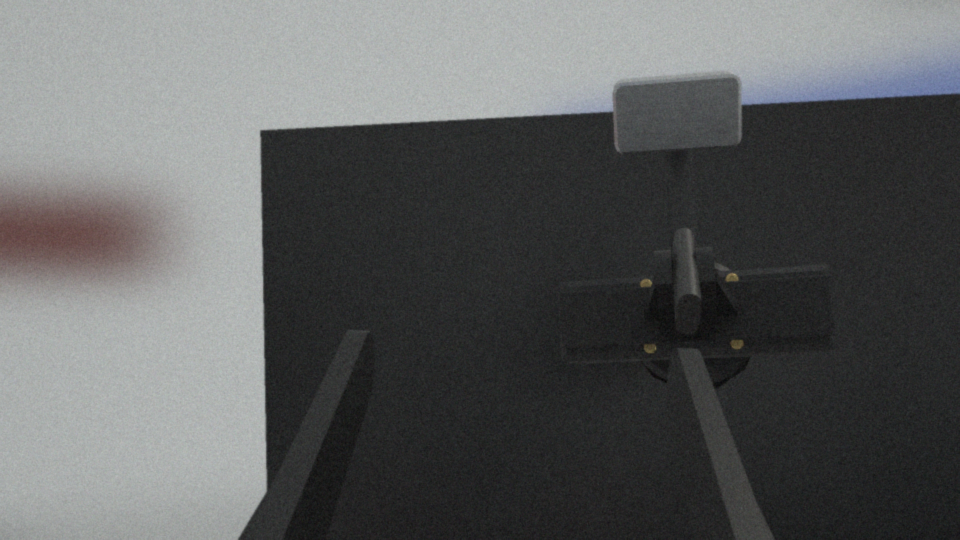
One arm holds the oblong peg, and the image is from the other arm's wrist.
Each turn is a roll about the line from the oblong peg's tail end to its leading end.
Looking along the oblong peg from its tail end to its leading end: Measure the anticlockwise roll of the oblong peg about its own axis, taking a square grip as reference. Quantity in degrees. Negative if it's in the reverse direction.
+10
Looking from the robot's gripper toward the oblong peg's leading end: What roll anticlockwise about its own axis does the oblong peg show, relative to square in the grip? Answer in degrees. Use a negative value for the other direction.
+10
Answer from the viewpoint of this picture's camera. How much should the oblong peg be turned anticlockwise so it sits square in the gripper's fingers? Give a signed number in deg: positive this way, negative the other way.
+10
